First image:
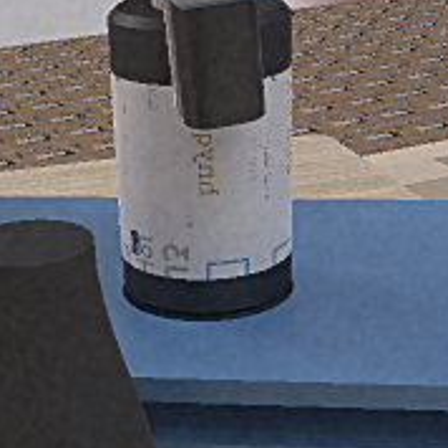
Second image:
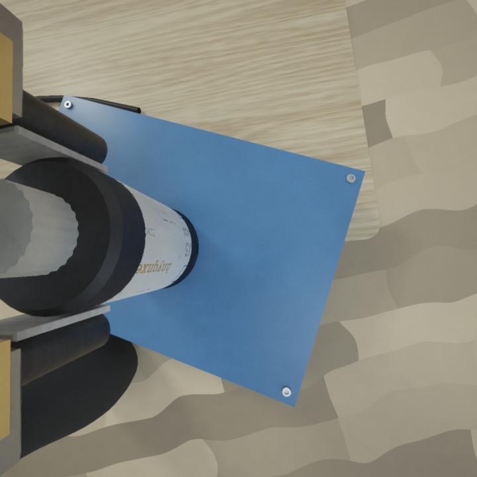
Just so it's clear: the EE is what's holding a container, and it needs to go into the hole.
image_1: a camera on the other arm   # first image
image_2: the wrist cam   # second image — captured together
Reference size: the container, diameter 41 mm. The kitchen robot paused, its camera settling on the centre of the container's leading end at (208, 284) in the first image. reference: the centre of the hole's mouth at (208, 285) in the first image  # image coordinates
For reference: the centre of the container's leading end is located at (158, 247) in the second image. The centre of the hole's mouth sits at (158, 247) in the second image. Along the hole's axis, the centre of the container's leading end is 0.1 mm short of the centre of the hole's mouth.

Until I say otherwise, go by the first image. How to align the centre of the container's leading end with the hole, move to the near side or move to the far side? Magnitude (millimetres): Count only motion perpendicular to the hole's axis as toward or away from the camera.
0.1 mm to the far side
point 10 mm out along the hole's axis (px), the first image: (206, 247)
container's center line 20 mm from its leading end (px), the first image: (205, 207)
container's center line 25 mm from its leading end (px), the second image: (132, 244)
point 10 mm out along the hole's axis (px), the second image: (149, 246)
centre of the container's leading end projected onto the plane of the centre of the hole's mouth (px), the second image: (158, 247)
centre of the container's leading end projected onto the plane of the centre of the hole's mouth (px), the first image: (208, 285)
